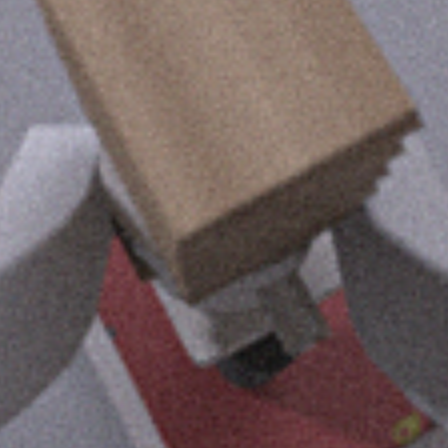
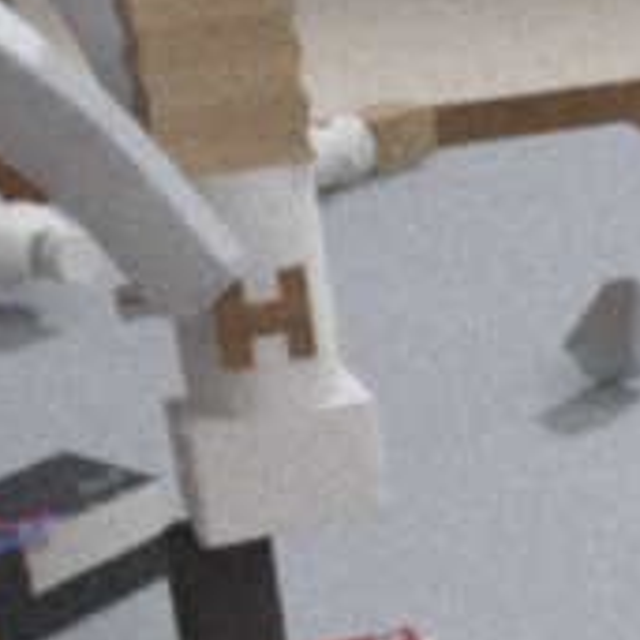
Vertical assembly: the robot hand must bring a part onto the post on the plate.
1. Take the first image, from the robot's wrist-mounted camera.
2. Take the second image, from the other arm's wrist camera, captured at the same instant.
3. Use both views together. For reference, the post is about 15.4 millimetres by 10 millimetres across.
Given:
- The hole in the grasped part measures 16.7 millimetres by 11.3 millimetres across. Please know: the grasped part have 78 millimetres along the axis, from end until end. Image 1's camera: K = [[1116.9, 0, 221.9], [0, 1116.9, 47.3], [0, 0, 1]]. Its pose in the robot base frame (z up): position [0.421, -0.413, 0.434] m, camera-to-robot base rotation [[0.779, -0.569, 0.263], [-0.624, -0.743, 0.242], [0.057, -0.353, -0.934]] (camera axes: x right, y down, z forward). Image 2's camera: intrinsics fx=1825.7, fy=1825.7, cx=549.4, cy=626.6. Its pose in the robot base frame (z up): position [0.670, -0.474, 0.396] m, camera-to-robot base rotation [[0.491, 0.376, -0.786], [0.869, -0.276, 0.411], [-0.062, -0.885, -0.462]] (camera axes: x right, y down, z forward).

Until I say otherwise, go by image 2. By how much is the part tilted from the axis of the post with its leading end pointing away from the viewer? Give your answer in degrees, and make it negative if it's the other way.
-3.9
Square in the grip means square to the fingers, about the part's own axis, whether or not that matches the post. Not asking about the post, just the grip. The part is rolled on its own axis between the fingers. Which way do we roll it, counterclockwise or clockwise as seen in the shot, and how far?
Clockwise, 29.0°
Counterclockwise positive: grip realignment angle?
-29.0°
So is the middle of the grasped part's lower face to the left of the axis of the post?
no
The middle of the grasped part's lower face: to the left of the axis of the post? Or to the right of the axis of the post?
right
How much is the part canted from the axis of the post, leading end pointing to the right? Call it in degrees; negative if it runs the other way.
1.0
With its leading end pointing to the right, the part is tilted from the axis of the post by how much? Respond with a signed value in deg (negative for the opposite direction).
1.0
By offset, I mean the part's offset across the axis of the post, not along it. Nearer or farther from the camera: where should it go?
nearer
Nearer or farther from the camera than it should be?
farther
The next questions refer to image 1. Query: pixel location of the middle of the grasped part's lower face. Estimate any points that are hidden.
[221, 238]
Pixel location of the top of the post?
[256, 310]
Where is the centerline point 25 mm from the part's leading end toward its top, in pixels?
[221, 201]
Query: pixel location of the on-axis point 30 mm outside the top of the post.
[282, 270]
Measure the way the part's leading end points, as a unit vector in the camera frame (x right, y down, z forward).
[0.00, 0.32, 0.95]
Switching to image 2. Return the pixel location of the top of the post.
[214, 526]
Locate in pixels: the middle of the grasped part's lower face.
[283, 507]
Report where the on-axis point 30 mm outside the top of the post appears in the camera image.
[181, 319]
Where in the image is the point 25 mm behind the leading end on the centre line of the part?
[255, 334]
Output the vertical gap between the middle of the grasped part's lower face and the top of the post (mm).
0.9 mm
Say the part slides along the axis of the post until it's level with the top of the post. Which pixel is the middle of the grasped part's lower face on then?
[284, 513]
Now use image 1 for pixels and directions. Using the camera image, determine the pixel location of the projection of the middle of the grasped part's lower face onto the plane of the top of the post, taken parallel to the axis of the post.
[220, 239]
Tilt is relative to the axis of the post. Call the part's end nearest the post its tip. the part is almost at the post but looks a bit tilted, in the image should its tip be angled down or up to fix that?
its tip should be angled down.
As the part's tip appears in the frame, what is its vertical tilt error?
Tip tilted up
